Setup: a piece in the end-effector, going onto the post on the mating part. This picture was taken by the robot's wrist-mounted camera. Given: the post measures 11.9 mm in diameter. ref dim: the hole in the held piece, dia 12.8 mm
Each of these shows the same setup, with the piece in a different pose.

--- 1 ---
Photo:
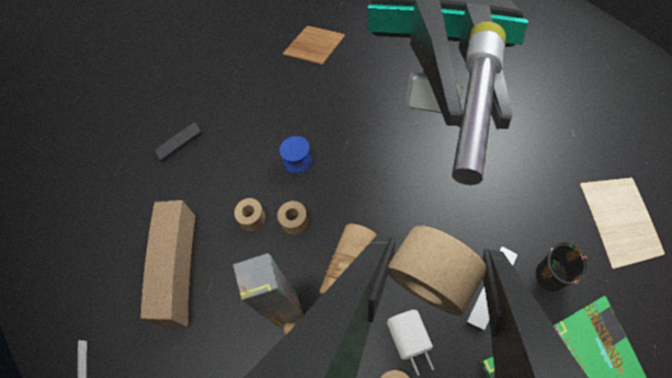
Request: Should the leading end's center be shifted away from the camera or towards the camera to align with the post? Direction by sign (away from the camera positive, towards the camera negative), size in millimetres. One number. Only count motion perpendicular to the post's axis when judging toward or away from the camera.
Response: 7.7
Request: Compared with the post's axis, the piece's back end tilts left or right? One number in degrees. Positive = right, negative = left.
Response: -20
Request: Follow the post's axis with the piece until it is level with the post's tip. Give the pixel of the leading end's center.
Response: (463, 164)
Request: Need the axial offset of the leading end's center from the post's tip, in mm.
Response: 33.0

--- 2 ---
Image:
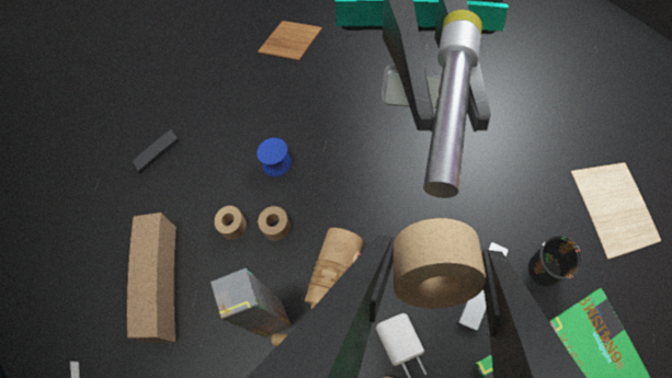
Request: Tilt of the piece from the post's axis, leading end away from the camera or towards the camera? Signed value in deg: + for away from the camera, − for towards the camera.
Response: 18
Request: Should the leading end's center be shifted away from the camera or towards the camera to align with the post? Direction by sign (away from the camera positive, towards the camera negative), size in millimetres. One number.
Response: -1.4
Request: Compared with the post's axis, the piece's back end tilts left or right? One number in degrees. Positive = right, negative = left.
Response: 10
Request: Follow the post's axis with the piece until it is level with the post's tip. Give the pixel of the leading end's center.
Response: (442, 192)
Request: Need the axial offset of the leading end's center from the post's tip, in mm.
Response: 18.8

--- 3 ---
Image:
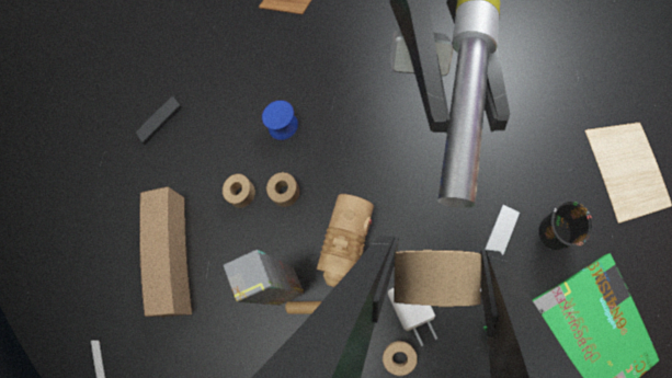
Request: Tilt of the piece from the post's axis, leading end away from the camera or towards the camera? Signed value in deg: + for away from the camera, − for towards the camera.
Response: -3
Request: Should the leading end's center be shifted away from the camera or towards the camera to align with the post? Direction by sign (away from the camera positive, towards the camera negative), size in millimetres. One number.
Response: -2.3
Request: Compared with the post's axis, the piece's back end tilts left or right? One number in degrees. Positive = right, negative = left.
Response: 6
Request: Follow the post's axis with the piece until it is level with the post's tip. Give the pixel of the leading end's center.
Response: (444, 203)
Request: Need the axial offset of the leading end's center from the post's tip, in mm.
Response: 16.7

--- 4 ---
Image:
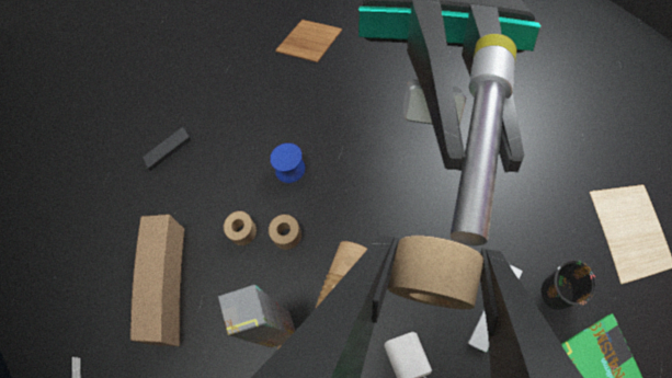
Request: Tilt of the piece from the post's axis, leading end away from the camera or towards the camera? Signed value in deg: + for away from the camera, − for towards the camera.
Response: -2
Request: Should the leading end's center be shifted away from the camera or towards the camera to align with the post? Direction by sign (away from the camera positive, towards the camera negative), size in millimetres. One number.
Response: -2.3
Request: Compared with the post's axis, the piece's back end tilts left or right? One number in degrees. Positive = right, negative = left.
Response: -2
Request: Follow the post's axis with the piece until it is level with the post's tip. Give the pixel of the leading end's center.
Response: (443, 237)
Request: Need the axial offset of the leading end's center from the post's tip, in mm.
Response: 4.9

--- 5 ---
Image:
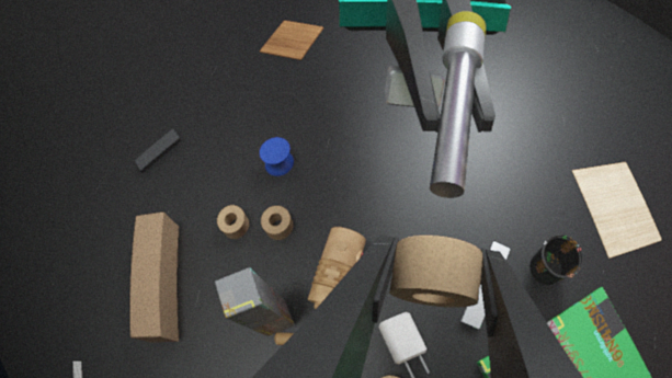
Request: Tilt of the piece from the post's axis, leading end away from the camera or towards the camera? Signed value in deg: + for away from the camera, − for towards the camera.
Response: 0
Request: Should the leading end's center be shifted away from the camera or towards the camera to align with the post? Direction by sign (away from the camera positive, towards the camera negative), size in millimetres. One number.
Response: 0.0
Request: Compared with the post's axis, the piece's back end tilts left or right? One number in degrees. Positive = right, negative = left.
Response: 0
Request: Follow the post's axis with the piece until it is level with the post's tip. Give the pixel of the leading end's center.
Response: (446, 190)
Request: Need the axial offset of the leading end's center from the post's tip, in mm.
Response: 21.4

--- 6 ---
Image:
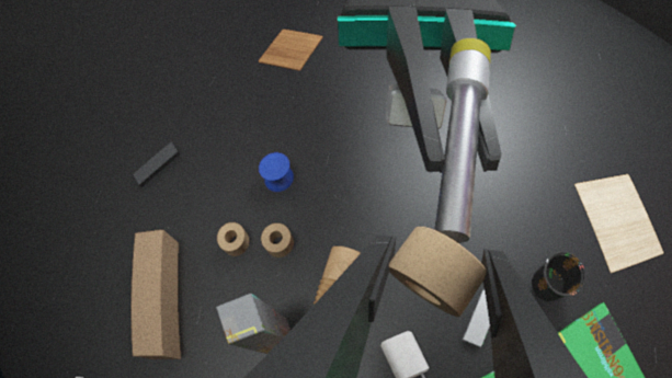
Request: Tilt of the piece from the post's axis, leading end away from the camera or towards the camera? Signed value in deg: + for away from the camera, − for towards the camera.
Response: -1
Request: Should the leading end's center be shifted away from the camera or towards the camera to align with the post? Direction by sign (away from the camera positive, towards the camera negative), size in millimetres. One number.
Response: 3.6
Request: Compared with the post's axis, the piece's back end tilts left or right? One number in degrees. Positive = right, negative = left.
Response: -27
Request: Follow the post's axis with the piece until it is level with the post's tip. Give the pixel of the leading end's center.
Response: (452, 233)
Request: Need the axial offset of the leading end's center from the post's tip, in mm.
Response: 6.6

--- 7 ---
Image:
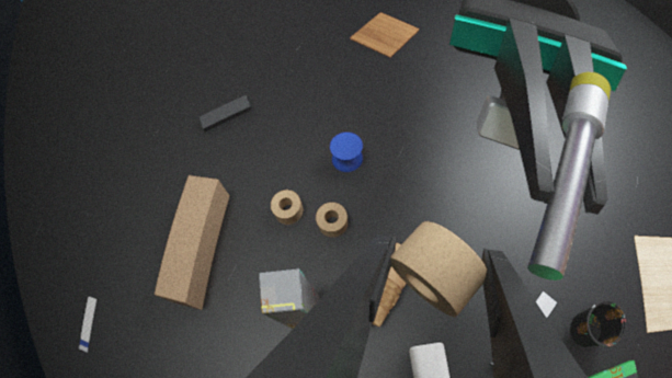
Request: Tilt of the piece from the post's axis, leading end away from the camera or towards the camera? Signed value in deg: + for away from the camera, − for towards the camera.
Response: 2
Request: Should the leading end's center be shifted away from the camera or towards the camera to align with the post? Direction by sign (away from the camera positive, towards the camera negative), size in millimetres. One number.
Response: 1.7
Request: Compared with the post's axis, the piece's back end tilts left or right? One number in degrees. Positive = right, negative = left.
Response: -17
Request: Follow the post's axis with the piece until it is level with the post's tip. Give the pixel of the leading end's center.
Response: (458, 240)
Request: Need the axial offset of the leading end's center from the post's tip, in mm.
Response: 4.3
